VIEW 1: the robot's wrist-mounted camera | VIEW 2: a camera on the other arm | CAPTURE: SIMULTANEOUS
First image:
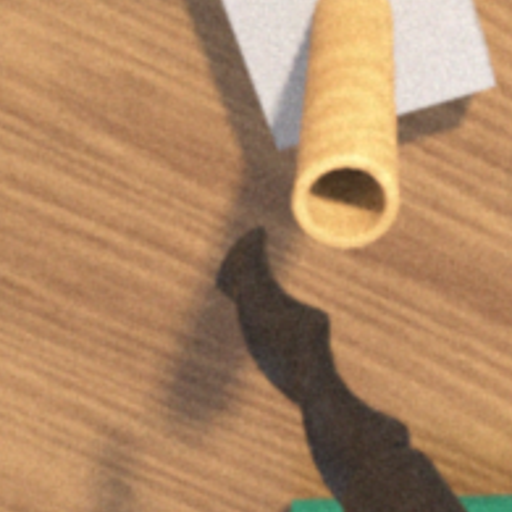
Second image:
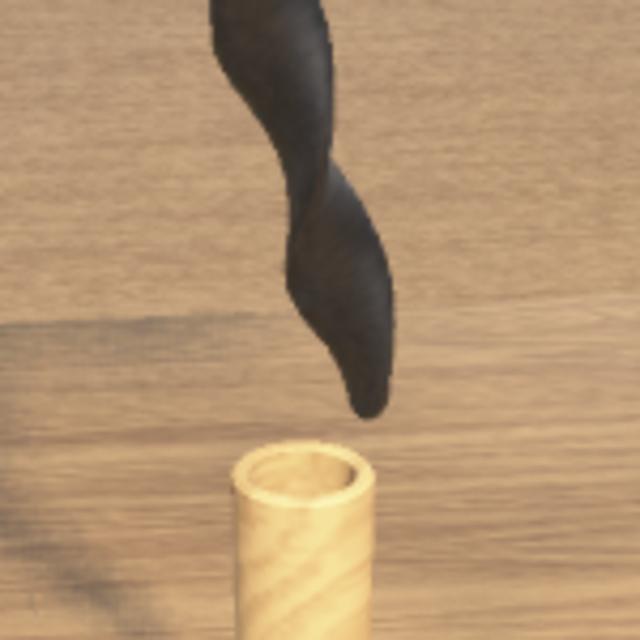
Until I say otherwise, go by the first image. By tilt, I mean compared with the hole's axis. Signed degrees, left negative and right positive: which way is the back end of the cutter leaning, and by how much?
+20°
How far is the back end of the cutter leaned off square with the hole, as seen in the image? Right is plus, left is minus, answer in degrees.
20°
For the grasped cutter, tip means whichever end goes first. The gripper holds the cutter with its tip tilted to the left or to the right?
The tip is tilted to the left.
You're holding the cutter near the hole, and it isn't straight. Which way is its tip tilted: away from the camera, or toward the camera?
away
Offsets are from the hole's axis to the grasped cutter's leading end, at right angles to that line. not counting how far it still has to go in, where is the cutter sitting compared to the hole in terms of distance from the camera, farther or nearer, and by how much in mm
farther, 6.7 mm
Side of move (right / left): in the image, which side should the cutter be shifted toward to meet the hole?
Right
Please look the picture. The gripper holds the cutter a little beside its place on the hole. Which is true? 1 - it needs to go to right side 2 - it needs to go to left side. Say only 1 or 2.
1
